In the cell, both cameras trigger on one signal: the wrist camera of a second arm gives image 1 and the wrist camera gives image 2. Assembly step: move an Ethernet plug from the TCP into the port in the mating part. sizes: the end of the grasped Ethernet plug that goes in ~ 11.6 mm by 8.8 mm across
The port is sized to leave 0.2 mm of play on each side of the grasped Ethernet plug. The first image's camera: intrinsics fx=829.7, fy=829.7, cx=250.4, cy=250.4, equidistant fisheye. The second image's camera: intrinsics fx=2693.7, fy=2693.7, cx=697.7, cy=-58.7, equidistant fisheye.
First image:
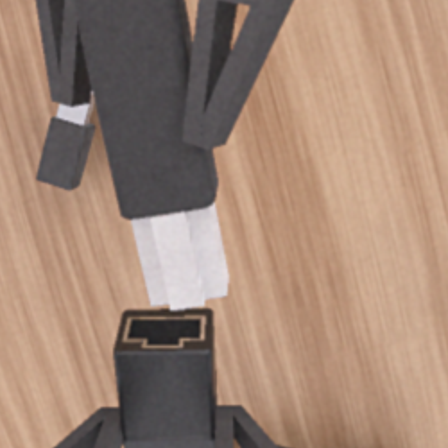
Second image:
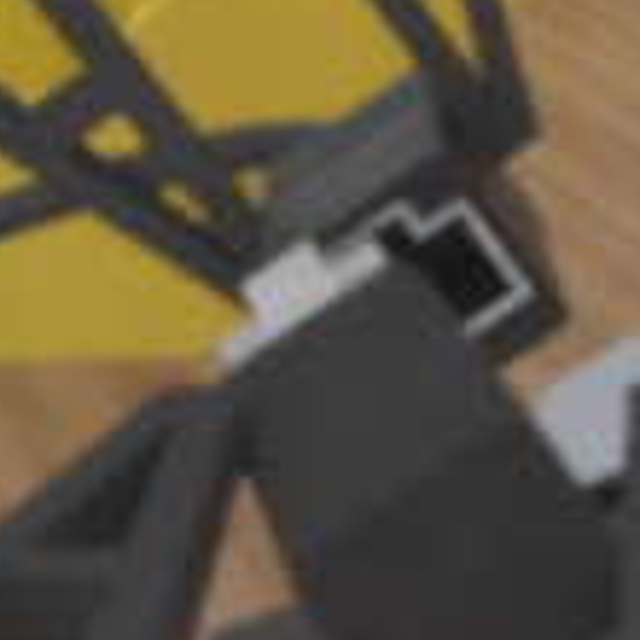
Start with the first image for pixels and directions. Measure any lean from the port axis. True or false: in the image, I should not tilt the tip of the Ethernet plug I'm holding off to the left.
False

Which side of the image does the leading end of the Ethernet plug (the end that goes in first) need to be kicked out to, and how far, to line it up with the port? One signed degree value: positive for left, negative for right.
8.3°

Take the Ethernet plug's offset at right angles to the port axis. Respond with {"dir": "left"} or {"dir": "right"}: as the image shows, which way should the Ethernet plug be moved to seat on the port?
{"dir": "left"}

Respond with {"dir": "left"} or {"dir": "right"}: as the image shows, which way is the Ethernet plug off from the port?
{"dir": "right"}

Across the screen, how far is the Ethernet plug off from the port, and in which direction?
4.4 mm to the right

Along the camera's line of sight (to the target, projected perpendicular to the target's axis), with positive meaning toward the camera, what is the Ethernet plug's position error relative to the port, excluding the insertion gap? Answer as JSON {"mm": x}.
{"mm": 4.6}

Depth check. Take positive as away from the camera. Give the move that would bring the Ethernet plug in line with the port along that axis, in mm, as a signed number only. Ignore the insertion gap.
+4.6

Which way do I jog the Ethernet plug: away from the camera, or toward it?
away
